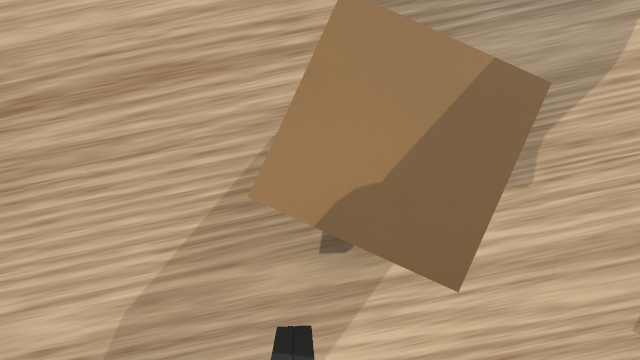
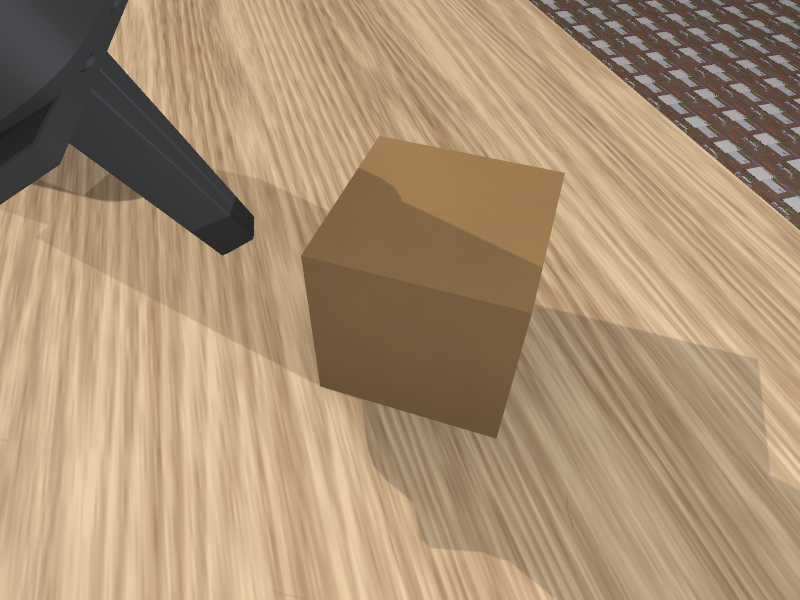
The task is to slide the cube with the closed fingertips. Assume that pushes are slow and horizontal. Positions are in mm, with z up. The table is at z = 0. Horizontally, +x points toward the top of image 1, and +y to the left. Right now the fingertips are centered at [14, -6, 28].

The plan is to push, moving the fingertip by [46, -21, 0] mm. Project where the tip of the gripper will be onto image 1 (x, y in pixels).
[357, 200]

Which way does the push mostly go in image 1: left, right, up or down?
up

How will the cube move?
It slides along with almost no turn.

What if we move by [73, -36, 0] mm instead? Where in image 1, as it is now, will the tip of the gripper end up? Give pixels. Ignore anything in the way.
[400, 120]

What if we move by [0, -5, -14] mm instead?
[310, 320]
